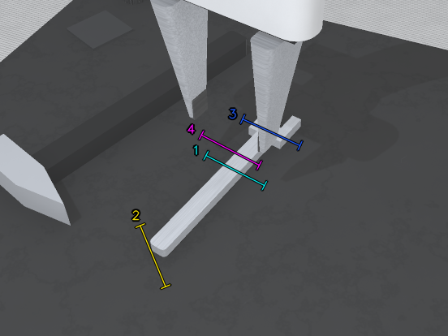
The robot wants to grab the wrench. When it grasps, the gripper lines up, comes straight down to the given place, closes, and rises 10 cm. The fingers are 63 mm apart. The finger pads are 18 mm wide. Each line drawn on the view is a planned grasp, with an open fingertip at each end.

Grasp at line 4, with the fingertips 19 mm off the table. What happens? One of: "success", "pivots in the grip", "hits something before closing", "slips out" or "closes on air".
closes on air
